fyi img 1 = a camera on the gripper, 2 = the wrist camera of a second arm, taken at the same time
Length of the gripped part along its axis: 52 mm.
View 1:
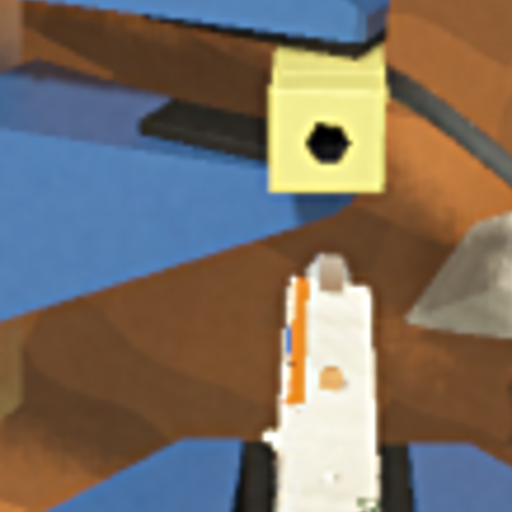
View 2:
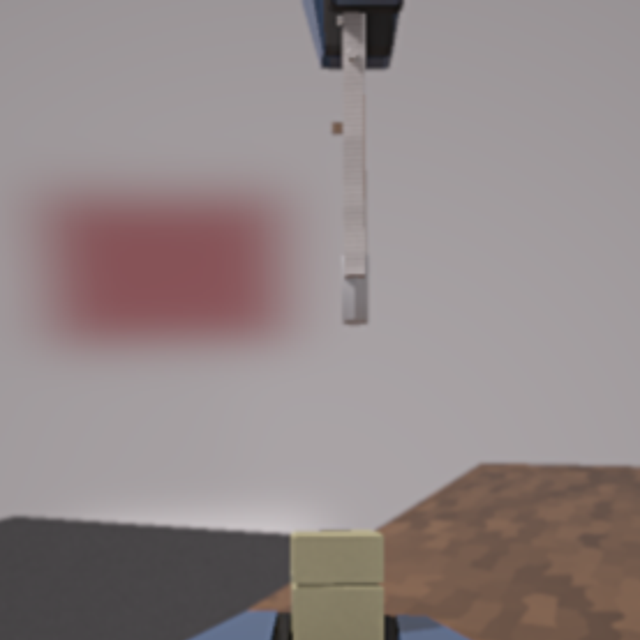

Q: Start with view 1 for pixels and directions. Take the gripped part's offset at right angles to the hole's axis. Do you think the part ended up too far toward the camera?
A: No
